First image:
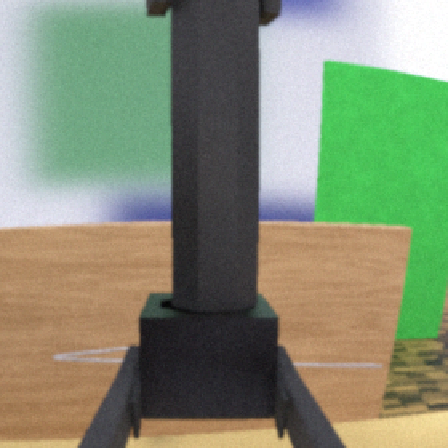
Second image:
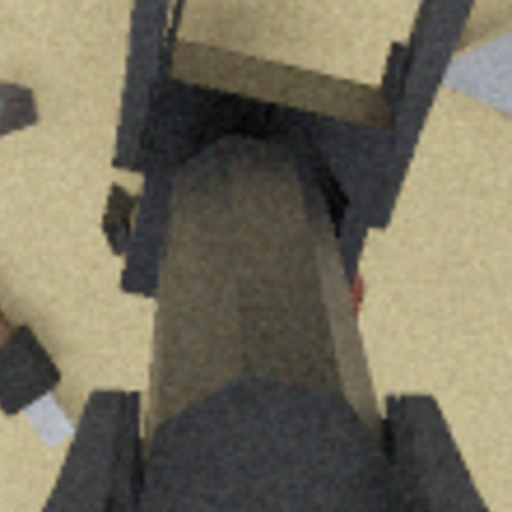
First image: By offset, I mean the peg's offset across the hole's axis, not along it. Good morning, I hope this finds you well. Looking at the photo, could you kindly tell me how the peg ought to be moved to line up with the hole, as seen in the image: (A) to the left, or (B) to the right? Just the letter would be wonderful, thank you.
A
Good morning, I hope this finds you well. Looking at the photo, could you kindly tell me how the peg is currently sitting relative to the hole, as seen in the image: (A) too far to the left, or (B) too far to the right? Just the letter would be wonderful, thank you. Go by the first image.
B
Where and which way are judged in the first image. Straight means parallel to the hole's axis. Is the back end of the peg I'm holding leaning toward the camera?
Yes.
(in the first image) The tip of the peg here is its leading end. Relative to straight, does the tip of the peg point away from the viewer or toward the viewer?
away
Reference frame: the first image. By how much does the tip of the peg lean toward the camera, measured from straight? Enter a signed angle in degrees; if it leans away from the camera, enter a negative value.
-3°
